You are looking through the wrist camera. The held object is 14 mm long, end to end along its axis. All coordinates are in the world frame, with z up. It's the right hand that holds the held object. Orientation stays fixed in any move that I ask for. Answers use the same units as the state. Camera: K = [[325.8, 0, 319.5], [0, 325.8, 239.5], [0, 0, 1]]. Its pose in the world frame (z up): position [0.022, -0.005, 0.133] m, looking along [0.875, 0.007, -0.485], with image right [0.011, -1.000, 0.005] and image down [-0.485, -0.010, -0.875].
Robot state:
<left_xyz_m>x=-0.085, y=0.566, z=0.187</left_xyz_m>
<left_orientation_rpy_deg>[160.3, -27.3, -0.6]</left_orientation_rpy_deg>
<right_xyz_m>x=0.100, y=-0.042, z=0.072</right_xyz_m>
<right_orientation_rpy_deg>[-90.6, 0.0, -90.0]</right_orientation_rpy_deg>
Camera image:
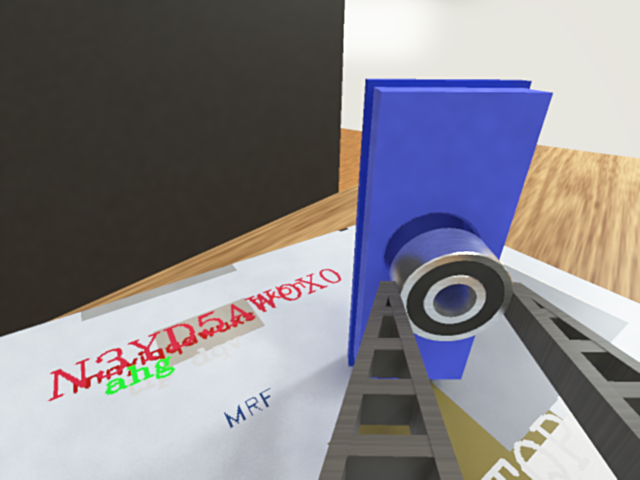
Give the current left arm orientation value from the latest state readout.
[160.3, -27.3, -0.6]
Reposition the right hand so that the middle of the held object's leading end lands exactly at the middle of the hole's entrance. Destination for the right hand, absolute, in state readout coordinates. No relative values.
x=0.109, y=-0.042, z=0.072
